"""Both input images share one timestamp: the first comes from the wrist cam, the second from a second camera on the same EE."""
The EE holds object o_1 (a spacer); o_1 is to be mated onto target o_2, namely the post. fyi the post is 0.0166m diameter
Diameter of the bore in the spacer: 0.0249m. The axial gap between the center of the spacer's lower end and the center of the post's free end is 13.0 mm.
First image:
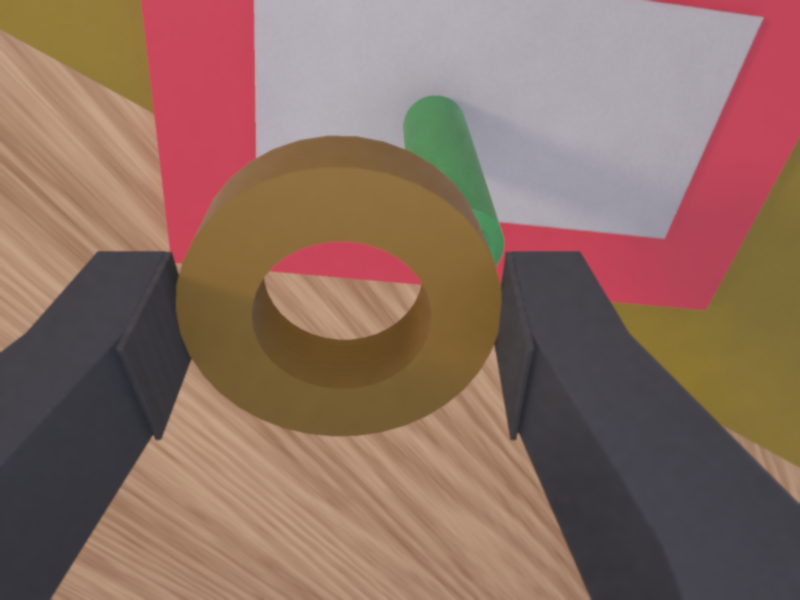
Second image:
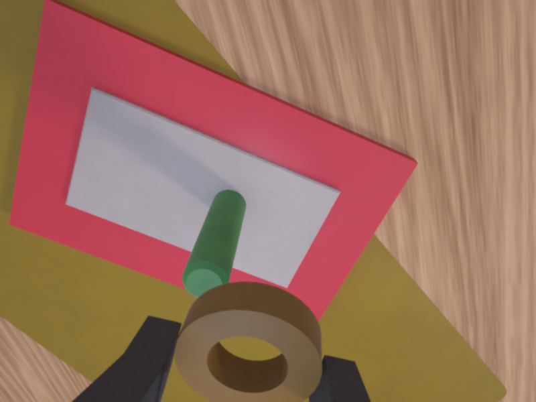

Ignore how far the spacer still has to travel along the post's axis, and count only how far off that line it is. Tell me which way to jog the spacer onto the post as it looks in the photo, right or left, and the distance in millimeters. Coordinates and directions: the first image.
Right, 19.7 millimeters

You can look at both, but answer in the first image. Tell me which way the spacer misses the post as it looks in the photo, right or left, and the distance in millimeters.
Left, 19.7 millimeters

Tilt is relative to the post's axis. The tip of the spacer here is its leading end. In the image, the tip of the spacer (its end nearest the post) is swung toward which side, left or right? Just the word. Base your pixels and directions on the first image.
left

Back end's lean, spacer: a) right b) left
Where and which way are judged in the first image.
a

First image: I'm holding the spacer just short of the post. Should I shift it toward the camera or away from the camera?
I should shift it away from the camera.

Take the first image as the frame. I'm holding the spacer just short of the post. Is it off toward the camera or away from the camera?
It's off toward the camera.

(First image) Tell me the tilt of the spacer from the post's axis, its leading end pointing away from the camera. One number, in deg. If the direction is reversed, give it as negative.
+3.7

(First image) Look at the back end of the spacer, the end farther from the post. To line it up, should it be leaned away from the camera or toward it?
Away
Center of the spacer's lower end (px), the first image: (344, 275)
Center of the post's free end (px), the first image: (460, 254)
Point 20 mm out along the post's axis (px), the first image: (474, 324)
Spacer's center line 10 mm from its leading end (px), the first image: (342, 311)
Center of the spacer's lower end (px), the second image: (252, 334)
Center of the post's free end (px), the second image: (204, 283)
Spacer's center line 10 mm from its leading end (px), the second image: (248, 359)
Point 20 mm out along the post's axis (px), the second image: (191, 324)
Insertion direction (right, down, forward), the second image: [0.05, -0.43, 0.90]
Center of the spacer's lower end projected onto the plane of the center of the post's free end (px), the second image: (255, 307)
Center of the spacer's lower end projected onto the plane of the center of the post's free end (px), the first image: (347, 233)
